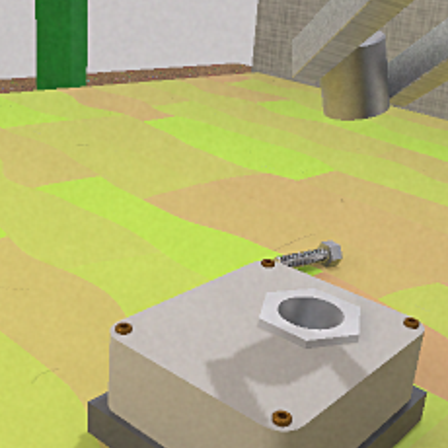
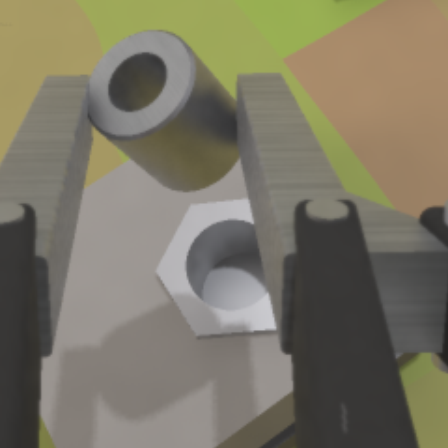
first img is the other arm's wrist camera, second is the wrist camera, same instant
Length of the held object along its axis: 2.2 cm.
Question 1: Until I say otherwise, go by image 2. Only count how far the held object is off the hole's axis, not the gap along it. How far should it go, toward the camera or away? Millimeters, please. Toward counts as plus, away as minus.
-4.4 mm
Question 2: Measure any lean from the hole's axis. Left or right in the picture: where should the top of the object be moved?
Right
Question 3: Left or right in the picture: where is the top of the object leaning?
Left
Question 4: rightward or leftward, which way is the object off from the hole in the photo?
rightward
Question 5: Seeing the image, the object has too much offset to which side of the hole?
The right
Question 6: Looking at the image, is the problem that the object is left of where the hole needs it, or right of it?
It's right of it.
